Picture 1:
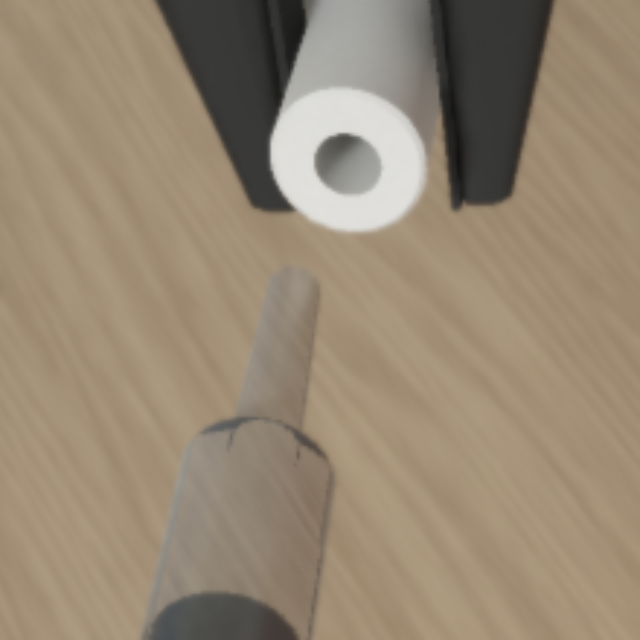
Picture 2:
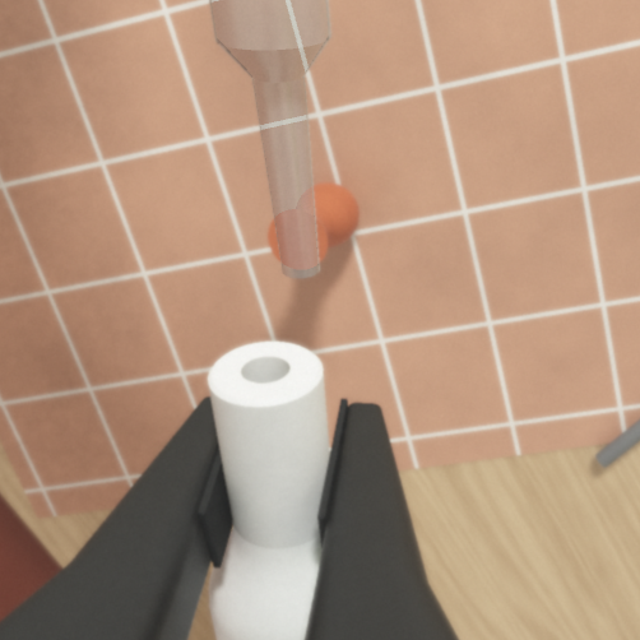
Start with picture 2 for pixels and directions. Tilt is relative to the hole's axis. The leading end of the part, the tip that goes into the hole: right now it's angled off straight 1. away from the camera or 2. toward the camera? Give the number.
2

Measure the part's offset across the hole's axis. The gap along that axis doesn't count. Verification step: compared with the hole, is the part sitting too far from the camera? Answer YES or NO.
YES

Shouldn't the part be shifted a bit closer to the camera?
Yes

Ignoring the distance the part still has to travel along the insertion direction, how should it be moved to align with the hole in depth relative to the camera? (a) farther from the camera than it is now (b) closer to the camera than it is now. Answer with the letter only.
b

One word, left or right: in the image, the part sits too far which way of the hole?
right

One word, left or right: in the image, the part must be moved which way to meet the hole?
left
